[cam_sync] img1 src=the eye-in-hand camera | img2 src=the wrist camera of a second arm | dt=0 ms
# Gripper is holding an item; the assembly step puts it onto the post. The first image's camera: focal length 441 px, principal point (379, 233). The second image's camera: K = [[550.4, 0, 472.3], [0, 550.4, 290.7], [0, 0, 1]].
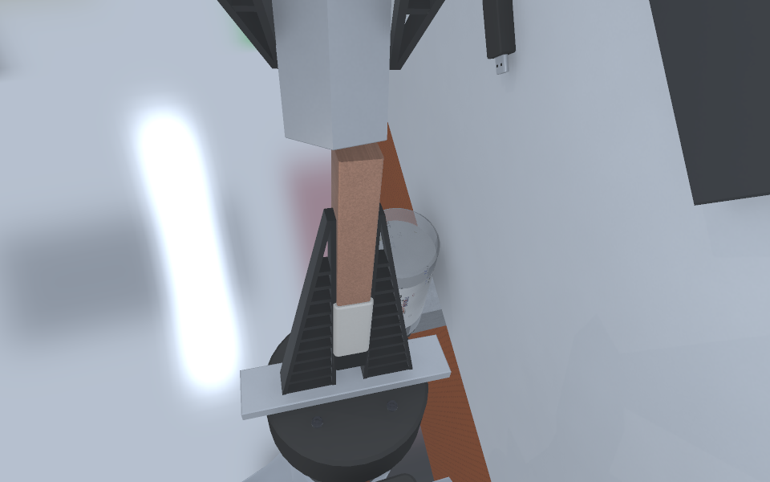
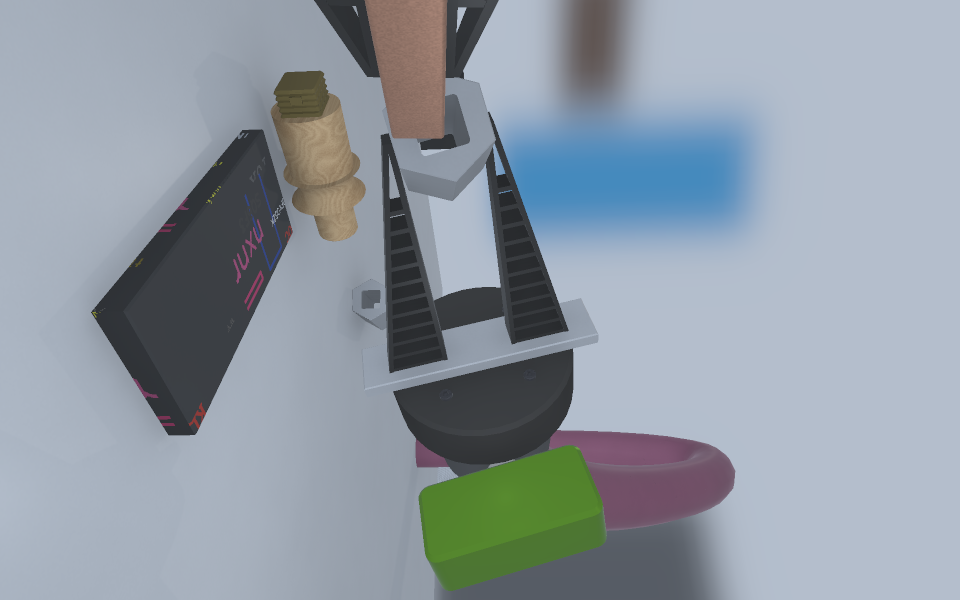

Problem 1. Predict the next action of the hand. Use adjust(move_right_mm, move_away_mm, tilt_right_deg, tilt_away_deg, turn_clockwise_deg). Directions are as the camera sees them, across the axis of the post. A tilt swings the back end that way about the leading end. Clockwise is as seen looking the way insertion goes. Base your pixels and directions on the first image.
adjust(5.1, 1.1, 3, -10, -16)
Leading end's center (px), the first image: (338, 129)
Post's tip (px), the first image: (357, 147)
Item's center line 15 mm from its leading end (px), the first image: (336, 71)
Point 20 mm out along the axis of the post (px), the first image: (360, 78)
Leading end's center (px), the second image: (439, 125)
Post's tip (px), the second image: (417, 113)
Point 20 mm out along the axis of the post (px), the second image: (420, 146)
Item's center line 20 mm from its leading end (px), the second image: (439, 142)
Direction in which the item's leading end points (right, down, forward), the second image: [0.06, 0.04, -1.00]
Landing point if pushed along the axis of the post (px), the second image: (439, 113)
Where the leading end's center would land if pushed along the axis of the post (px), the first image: (338, 149)
